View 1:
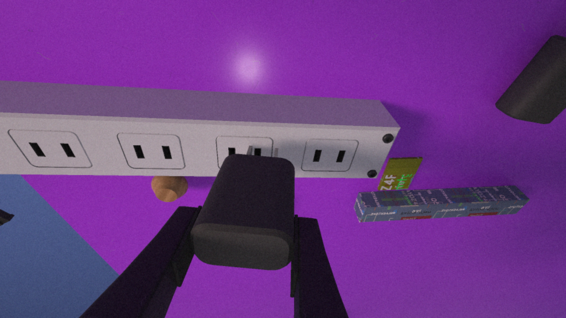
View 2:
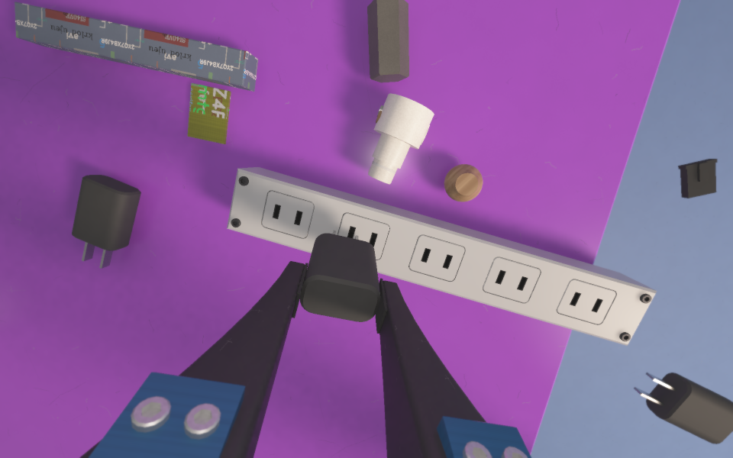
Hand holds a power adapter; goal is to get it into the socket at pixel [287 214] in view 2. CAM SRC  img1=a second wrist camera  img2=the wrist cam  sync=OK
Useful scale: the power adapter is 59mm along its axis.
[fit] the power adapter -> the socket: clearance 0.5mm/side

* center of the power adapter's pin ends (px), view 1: (263, 152)
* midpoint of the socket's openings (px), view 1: (329, 156)
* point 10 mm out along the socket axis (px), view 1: (333, 169)
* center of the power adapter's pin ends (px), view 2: (344, 237)
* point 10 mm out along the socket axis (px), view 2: (281, 218)
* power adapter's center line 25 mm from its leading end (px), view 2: (343, 259)
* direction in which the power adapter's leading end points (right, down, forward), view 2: [-0.04, -0.39, 0.92]
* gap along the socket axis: 1.5 mm
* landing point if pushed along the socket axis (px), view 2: (345, 237)
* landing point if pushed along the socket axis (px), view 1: (263, 150)
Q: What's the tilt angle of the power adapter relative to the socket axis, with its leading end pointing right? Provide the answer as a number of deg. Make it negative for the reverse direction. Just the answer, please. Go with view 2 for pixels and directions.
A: -6
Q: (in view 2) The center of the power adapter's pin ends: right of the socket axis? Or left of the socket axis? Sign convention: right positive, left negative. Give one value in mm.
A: 32.3
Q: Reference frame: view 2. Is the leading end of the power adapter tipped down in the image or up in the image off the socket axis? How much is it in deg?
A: 10° up
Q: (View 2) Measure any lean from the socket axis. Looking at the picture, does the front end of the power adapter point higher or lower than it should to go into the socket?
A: higher
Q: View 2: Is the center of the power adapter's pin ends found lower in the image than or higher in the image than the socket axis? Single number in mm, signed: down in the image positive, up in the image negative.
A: 12.3
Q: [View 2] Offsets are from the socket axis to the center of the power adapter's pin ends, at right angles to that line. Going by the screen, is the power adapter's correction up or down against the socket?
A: The correction is up on the screen.
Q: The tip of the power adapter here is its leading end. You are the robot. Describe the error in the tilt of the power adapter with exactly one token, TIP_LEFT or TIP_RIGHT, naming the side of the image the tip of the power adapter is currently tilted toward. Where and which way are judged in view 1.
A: TIP_RIGHT
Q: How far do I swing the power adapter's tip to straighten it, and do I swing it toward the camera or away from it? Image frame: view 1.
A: 11°, toward the camera
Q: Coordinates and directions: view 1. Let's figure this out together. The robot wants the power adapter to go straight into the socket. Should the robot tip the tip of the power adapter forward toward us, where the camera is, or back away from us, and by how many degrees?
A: Forward toward us, 11 degrees.
